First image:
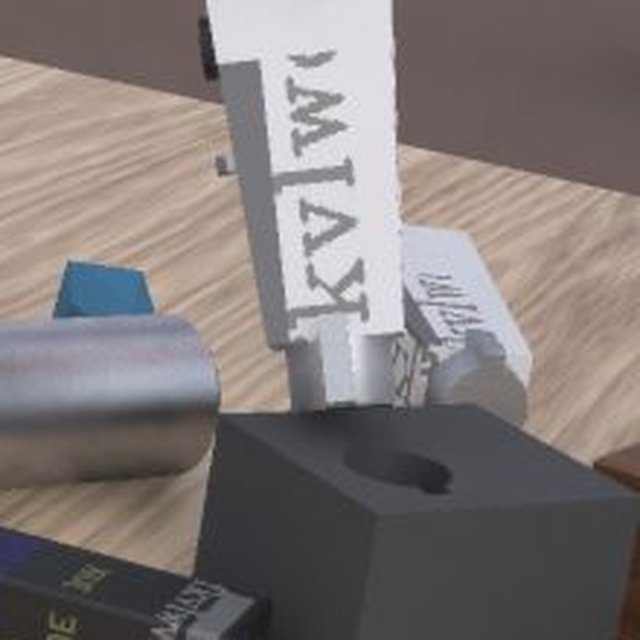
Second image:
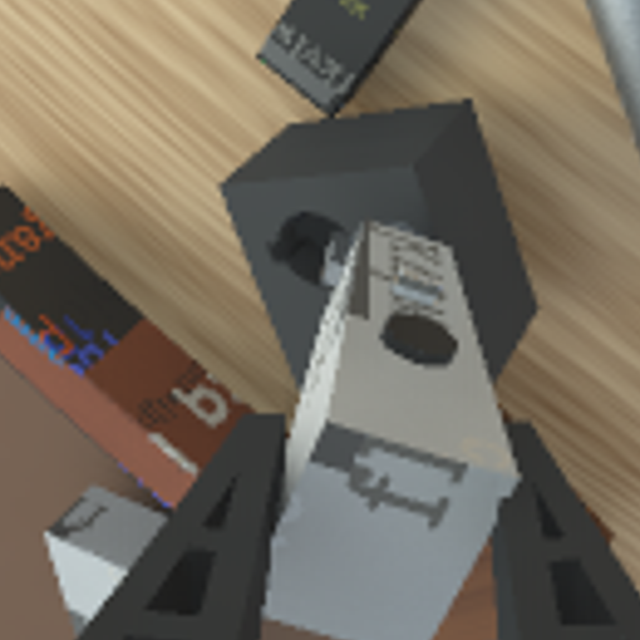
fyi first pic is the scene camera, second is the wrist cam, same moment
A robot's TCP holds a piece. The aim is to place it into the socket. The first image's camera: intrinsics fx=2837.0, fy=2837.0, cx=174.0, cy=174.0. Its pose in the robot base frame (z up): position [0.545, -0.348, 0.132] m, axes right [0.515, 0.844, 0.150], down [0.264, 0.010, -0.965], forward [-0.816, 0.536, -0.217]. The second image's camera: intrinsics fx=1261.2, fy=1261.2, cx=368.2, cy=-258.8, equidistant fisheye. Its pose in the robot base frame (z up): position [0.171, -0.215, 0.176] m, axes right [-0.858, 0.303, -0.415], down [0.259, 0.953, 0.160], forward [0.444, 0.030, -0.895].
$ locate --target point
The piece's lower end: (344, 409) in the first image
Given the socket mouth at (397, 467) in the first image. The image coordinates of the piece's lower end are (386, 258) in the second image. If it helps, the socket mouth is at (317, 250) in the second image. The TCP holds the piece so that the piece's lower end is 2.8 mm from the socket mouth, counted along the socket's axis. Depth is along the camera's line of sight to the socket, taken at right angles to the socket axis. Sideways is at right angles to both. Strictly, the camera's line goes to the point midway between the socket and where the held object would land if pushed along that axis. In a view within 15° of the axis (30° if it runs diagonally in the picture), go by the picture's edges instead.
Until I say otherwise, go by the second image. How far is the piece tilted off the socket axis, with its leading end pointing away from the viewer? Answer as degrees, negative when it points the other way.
21
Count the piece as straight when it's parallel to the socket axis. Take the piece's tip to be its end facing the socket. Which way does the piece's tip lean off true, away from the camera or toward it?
Away
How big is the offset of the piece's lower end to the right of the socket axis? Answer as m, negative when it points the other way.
0.0089
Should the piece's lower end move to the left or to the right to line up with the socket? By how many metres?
0.0089 m left
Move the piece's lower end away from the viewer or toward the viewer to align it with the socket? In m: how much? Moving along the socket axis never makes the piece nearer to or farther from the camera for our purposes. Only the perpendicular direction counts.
0.0103 m away
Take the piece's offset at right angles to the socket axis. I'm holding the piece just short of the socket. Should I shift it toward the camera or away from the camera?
I should shift it away from the camera.
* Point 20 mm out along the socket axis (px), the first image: (424, 313)
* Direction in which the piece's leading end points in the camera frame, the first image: [0.10, 0.99, -0.13]
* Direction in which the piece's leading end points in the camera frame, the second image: [0.03, -0.01, 1.00]
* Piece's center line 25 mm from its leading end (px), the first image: (323, 216)
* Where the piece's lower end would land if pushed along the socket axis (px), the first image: (340, 430)
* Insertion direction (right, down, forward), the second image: [0.42, -0.16, 0.90]
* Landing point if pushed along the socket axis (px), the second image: (394, 249)
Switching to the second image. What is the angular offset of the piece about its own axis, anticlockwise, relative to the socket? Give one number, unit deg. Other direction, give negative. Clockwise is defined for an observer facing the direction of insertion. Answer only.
-38
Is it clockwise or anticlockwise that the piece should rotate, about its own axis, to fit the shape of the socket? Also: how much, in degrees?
38° anticlockwise
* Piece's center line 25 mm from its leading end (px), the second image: (383, 334)
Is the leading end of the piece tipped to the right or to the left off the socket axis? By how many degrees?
13° left
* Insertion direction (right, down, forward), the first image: [-0.15, 0.96, 0.22]
